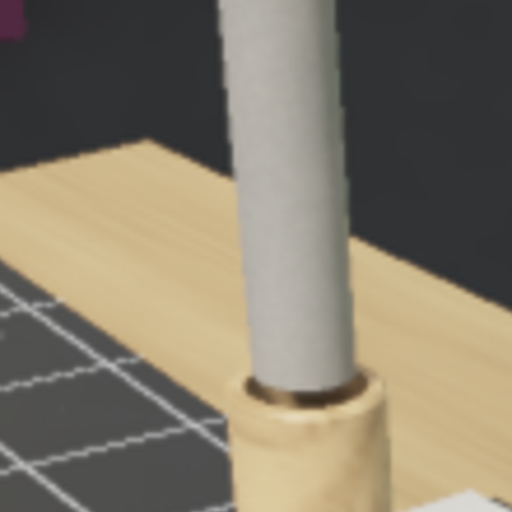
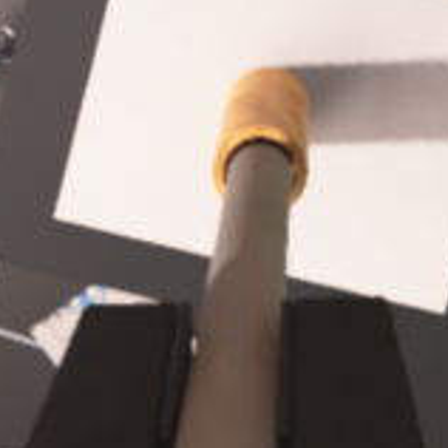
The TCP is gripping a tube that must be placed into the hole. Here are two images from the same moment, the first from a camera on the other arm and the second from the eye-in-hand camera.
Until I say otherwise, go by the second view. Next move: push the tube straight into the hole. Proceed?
Yes. It's lined up and straight, so guide it straight in.
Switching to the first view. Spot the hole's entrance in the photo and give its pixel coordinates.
[306, 384]
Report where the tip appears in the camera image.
[304, 370]
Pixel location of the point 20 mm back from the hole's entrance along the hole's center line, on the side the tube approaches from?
[288, 145]
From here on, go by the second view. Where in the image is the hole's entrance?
[260, 173]
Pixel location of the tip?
[260, 175]
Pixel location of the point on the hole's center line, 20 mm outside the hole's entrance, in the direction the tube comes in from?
[253, 232]
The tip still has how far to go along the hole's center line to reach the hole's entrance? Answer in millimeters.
1.2 mm
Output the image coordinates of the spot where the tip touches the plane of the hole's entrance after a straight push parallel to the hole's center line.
[260, 172]
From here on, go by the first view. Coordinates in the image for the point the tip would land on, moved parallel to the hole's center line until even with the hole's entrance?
[305, 383]
